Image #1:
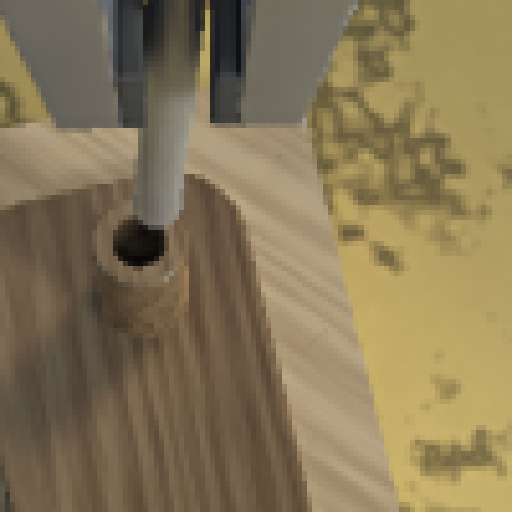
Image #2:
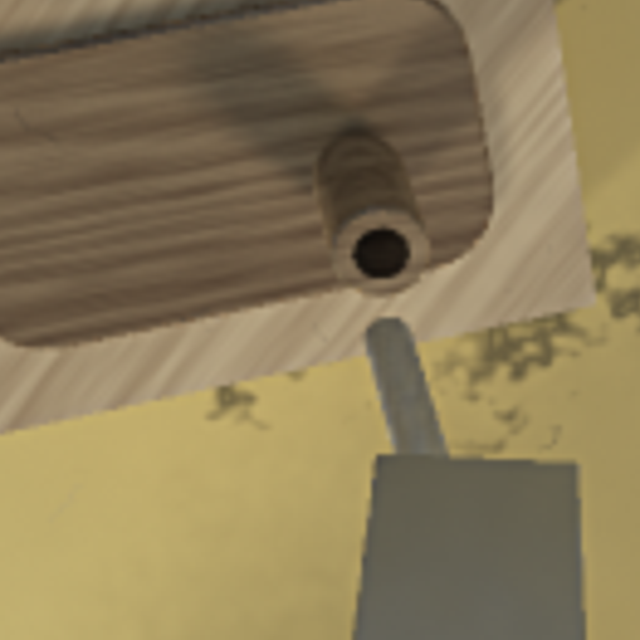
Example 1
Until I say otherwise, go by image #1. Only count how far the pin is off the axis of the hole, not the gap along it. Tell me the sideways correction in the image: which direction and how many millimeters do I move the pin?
Left, 2.6 mm
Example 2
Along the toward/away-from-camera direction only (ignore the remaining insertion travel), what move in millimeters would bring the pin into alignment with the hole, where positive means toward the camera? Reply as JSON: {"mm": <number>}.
{"mm": -1.6}
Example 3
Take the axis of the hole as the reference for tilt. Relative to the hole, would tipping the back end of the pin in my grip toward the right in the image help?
No
